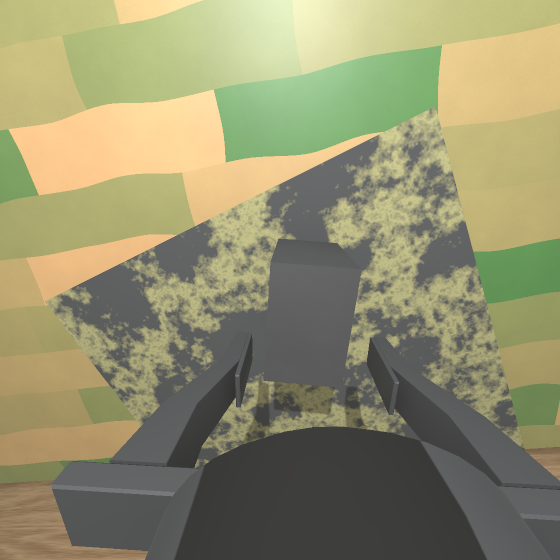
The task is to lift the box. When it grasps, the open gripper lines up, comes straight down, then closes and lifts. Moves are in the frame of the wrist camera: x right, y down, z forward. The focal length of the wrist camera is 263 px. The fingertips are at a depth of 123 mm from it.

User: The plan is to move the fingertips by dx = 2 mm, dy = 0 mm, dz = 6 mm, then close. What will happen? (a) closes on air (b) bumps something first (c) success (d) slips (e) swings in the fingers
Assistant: a
